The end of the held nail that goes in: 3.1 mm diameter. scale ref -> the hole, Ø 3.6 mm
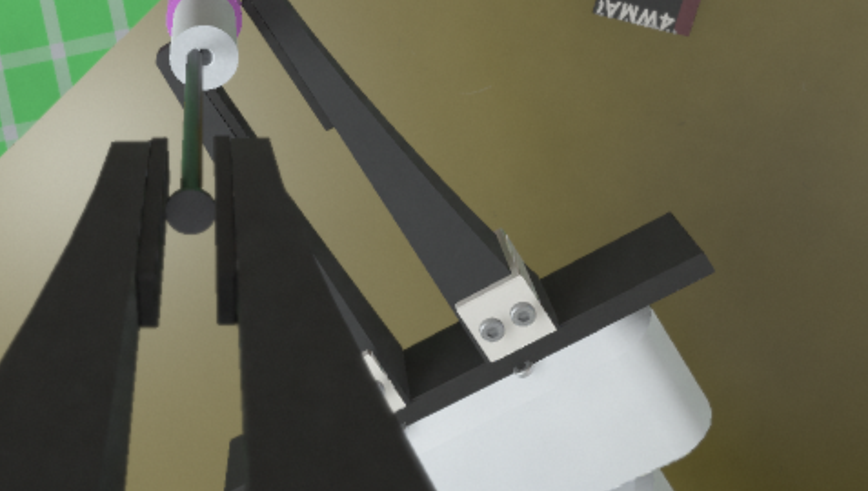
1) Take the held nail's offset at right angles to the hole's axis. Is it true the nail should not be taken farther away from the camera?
No
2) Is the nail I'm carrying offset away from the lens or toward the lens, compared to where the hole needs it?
It's offset toward the lens.
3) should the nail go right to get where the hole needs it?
yes
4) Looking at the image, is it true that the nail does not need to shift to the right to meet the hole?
No
